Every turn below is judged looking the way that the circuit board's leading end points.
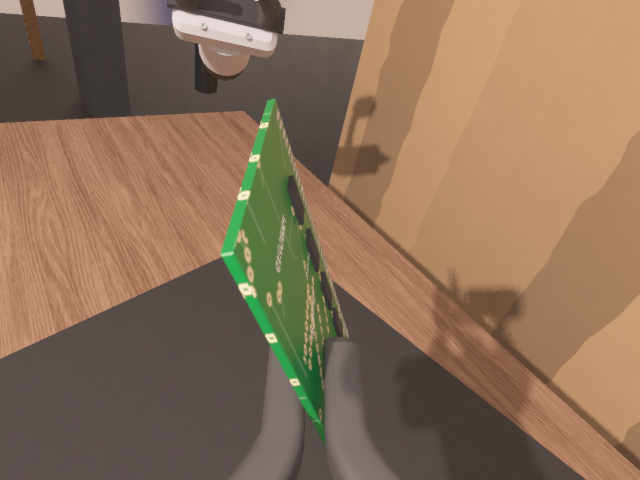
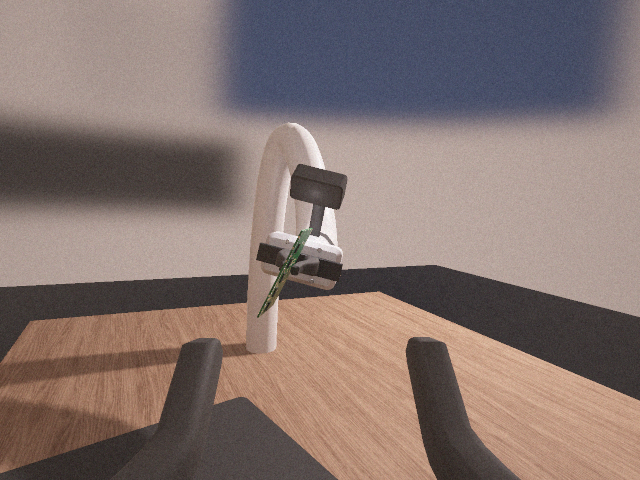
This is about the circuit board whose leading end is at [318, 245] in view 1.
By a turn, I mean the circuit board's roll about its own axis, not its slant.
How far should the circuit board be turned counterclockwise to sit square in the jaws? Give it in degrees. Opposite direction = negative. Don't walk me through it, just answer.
-14

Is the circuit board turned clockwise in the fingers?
no
